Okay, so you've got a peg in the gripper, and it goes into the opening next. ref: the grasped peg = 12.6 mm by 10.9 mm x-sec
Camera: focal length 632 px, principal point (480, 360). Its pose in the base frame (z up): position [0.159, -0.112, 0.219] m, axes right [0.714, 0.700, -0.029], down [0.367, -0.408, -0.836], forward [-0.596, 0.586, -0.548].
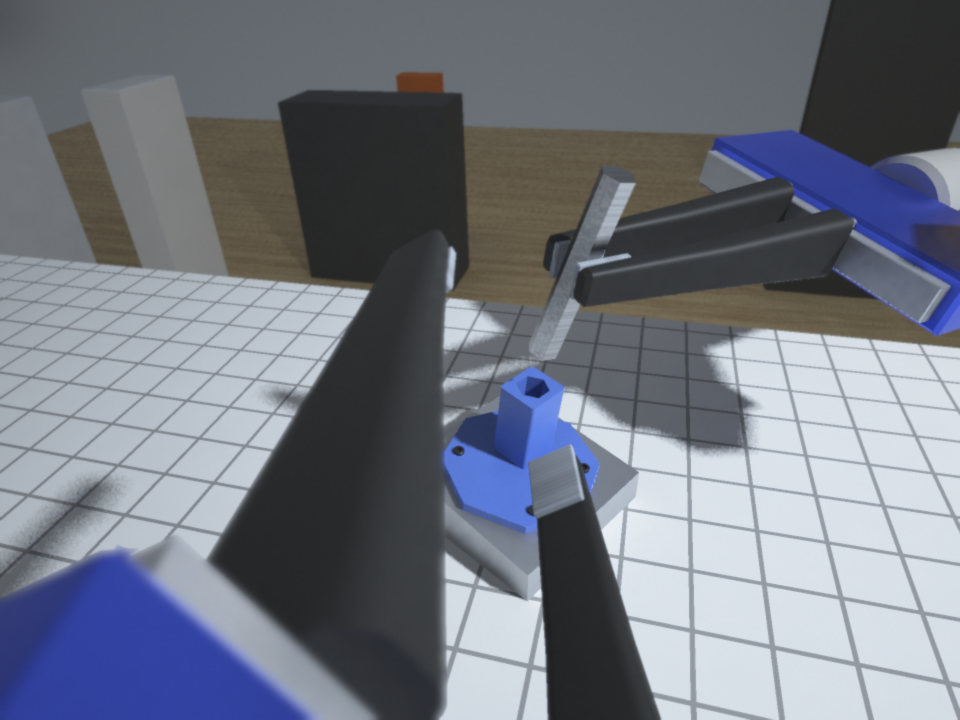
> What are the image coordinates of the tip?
(542, 350)
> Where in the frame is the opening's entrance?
(533, 387)
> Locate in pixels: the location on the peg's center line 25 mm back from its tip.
(563, 301)
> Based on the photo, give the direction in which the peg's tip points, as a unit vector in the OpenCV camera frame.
[-0.25, 0.72, 0.65]
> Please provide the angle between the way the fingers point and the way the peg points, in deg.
82
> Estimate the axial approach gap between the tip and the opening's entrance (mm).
20.4
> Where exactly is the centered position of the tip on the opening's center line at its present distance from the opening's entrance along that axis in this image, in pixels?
(539, 348)
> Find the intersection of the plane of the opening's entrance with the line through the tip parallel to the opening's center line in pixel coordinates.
(536, 388)
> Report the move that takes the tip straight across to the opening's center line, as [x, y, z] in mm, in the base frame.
[-1.4, -0.3, 0.2]
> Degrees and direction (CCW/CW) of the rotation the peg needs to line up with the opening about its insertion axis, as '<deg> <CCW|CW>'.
20 CCW
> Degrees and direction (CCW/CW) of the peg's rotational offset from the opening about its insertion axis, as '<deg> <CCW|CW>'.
20 CW
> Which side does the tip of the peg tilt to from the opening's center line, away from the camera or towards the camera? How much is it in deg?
1 degree away
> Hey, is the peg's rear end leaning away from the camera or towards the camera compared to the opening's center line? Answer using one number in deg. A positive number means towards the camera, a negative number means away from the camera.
1
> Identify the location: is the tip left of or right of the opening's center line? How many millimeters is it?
1.4 mm right
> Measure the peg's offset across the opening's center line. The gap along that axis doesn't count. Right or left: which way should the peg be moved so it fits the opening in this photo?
left
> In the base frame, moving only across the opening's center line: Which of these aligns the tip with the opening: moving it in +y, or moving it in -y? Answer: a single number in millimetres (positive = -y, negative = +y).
0.3
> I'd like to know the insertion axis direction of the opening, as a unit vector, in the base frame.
[-0.14, 0.00, -0.99]
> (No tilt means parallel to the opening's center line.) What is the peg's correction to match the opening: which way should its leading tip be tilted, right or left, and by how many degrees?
Right, 11 degrees
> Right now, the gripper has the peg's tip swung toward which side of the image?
Left
